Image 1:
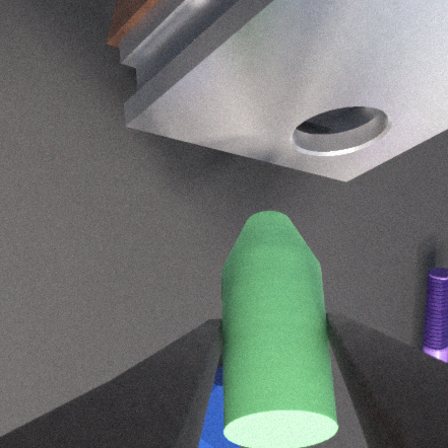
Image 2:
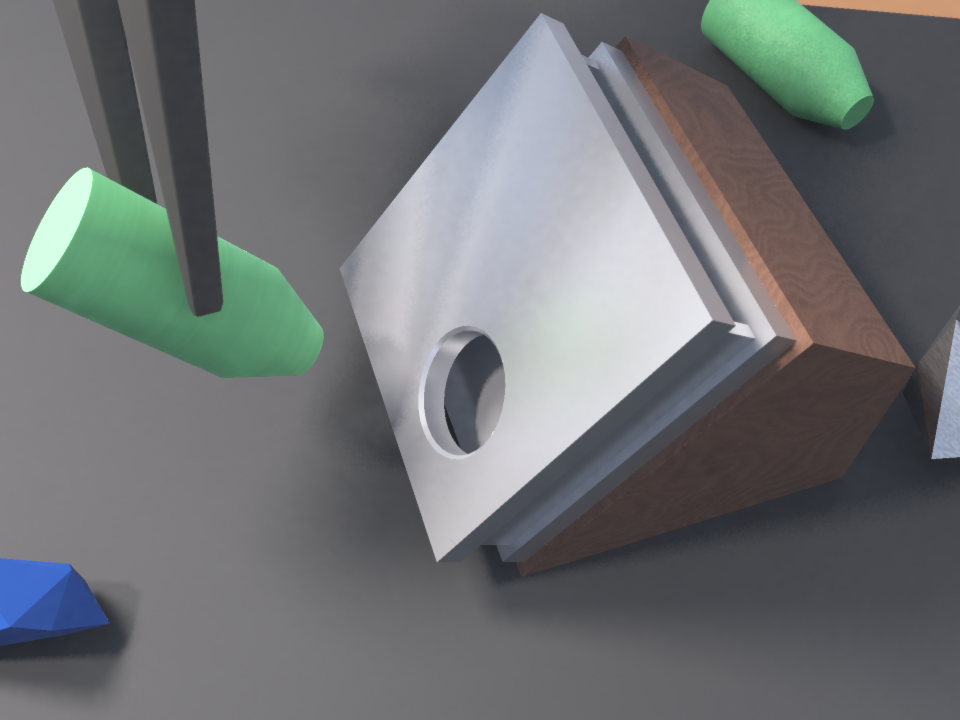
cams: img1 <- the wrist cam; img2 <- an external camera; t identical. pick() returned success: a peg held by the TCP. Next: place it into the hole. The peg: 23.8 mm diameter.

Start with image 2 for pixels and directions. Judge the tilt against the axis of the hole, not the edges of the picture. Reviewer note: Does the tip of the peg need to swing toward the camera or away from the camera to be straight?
The tip needs to swing 3° away from the camera.
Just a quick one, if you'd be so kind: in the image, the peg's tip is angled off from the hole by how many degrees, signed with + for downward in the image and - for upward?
+15°
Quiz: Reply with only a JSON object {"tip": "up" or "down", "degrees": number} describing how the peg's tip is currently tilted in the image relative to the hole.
{"tip": "down", "degrees": 15}
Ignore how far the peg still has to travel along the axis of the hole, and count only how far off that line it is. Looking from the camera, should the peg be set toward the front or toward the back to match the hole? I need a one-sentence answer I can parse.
It should be set toward the front.
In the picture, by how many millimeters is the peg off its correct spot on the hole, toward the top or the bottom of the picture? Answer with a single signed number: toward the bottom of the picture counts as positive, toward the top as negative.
-4.0 mm
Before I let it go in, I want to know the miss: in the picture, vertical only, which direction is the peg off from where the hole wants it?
Up
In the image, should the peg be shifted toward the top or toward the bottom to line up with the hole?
Toward the bottom
